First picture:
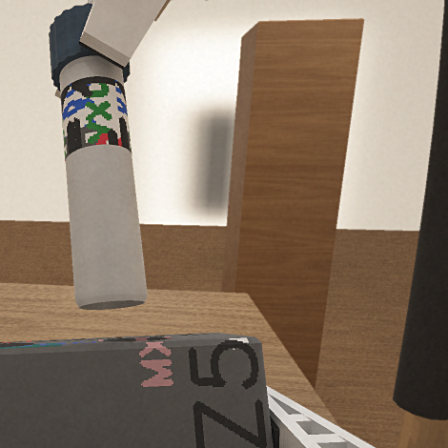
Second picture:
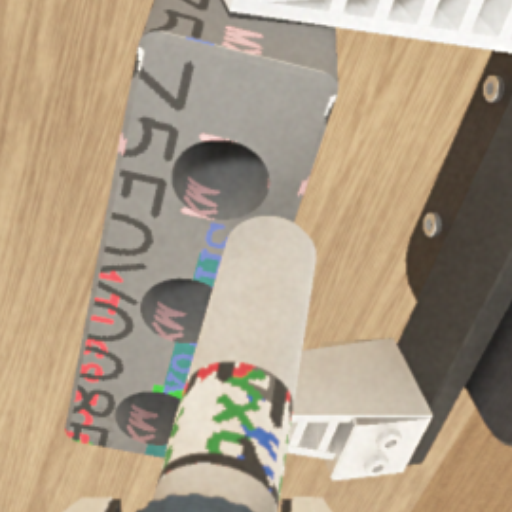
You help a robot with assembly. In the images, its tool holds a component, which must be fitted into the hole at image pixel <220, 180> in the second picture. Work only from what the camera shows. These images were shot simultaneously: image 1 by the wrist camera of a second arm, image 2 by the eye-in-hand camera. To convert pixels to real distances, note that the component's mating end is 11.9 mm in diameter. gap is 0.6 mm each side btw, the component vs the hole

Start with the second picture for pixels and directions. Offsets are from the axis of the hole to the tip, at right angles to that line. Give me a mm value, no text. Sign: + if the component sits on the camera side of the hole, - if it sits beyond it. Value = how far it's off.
-5.7
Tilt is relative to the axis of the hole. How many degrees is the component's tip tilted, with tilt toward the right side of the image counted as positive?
6°
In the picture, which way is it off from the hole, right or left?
right
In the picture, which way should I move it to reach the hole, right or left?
left
